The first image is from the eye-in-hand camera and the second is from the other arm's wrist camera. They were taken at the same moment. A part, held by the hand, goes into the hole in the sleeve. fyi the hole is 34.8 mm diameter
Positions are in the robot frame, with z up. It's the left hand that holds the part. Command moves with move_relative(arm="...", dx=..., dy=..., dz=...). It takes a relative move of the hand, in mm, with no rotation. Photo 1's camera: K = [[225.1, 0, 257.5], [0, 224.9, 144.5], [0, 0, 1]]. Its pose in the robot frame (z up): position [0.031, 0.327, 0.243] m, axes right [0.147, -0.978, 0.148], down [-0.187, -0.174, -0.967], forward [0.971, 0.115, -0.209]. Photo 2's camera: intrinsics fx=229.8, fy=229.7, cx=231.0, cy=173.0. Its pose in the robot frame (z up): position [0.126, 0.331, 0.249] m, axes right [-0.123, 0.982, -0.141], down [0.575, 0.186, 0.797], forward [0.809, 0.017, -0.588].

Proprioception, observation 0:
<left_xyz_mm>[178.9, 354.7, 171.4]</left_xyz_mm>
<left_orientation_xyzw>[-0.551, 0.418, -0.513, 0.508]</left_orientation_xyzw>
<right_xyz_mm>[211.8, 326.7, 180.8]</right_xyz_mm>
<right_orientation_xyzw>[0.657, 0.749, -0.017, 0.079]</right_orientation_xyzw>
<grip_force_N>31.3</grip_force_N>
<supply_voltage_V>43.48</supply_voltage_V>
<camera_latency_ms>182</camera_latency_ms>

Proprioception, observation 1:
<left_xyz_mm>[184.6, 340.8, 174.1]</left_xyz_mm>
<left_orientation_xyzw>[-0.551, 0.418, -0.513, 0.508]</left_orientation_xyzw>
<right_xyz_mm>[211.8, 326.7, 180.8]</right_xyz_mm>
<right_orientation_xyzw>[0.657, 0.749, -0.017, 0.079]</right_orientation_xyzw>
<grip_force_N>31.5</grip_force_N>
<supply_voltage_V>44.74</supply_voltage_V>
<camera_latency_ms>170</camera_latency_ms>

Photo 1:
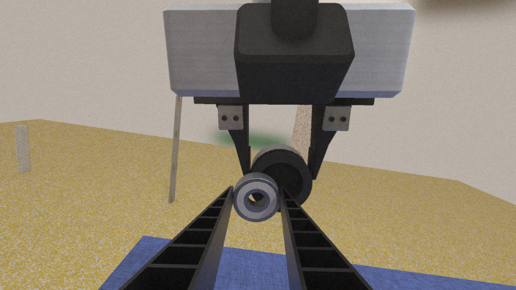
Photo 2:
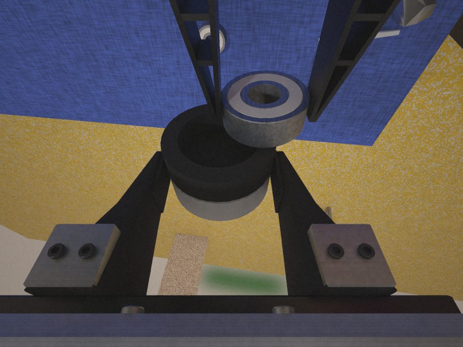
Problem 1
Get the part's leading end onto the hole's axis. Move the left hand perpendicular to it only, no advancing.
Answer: move_relative(arm="left", dx=1.9, dy=-17.5, dz=8.5)
